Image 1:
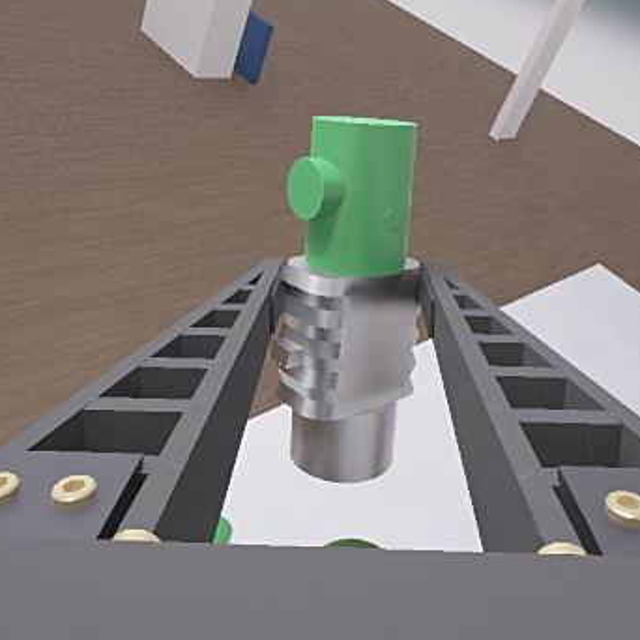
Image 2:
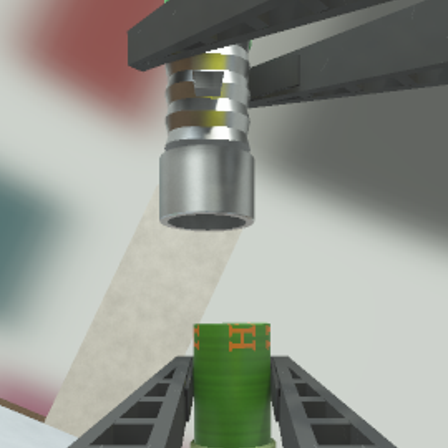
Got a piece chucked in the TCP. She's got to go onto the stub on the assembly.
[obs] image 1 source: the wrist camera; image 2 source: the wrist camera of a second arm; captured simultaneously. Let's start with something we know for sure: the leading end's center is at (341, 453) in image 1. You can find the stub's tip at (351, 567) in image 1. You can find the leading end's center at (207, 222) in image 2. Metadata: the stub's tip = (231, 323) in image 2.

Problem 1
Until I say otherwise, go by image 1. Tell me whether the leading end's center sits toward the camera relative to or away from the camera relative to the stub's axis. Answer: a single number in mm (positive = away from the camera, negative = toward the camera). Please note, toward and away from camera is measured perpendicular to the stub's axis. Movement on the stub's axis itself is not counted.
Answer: +6.0
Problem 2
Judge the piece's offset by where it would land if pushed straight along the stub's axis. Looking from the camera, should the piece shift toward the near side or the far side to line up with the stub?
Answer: Near side
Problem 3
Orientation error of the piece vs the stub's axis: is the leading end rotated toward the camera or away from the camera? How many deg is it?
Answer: Toward, 1 degree
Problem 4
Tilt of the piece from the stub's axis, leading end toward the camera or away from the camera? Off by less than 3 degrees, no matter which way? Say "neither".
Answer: neither
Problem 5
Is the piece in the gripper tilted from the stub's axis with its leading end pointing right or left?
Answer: Left
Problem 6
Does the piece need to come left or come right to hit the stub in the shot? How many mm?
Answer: Right, 3.5 mm
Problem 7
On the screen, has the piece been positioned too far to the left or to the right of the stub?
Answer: It has been positioned too far to the left.
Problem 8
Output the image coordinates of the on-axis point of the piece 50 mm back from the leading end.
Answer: (354, 274)
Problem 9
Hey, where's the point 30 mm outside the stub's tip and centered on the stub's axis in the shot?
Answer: (354, 465)
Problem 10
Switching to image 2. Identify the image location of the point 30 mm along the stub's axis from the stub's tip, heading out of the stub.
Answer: (230, 220)
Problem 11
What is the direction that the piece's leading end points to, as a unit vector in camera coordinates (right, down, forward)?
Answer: [0.00, 1.00, -0.05]
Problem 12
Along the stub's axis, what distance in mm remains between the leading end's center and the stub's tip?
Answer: 29.6 mm
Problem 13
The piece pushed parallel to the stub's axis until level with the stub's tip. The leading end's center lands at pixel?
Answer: (208, 323)
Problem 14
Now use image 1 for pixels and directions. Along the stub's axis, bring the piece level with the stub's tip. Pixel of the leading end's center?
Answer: (339, 551)
